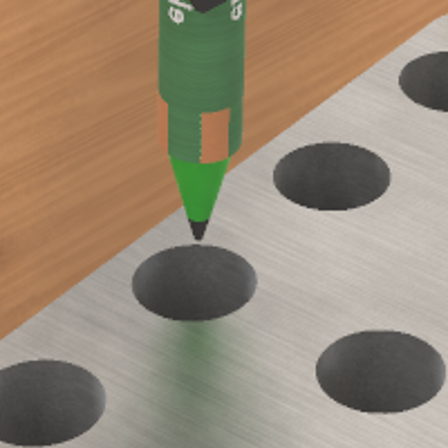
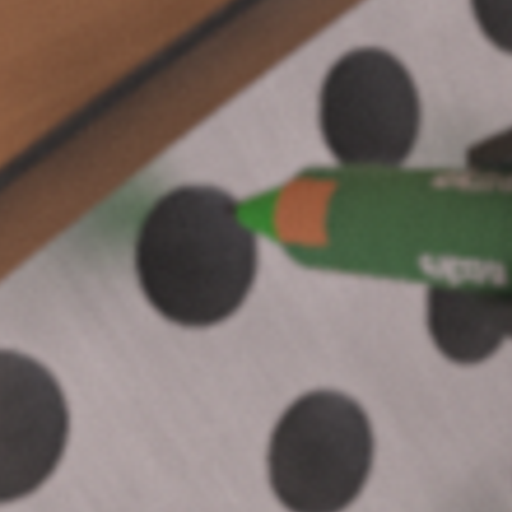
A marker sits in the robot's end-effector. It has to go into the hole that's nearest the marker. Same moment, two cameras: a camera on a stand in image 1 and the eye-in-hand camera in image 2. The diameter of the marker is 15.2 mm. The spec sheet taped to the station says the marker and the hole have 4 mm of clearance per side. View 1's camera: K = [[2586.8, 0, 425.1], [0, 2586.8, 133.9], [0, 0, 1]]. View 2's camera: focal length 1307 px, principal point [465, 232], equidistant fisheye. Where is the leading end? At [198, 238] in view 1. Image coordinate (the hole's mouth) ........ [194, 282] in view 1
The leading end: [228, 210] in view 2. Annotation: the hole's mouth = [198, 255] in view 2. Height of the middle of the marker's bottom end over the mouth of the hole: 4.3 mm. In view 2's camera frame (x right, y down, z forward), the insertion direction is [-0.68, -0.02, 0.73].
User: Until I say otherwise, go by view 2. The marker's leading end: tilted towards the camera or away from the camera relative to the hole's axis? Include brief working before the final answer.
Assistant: If it were straight, the marker would be seen about 32° from end-on
It's seen about 34° from end-on
Its rear end leans 34 - 32 = 2° away from the camera, so its leading end points towards the camera
So: towards

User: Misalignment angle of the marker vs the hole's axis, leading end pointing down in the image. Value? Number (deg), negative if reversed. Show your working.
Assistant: Leading end at [228, 210]
50 mm back along its center line: [447, 227]
If it were straight, that would be at [440, 214]
The difference has a component of 12.9 px down in the image
At about 7.84 px/mm, that's 12.9 / 7.84 = 1.6 mm
Its rear end leans asin(1.6 / 50) = 2° that way, so its leading end points up in the image
So: -2

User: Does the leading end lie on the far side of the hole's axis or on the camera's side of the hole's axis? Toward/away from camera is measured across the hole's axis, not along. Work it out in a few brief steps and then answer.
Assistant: View 2: leading end at [228, 210], hole at [198, 255]
View 1: leading end at [198, 238], hole at [194, 282]
Let g be the gap along the axis, d the offset away from view 2's camera, and s the offset downward in view 2
s ≈ -7.4 mm
In view 2 it looks 4.2 mm out along the axis: 0.52 g + 0.86 d + 0.03 s = 4.2
In view 1 it looks 8.1 mm out along the axis: 0.79 g + 0.13 d - 0.6 s = 8.1
Solving: g = 4.2 mm, d = 2.6 mm
So: far side

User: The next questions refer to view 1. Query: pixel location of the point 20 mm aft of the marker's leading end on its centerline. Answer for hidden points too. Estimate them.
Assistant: [199, 151]

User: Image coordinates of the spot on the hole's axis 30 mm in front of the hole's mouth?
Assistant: [190, 149]

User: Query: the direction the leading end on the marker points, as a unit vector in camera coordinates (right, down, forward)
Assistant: [-0.07, 0.81, 0.58]

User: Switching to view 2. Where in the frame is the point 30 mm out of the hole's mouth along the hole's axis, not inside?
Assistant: [309, 264]

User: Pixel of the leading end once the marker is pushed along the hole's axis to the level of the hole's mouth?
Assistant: [214, 209]

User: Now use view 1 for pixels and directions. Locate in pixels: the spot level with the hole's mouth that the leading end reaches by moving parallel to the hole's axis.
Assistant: [198, 256]

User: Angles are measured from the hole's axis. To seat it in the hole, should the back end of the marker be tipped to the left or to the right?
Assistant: left

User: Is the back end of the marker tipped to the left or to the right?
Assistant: right
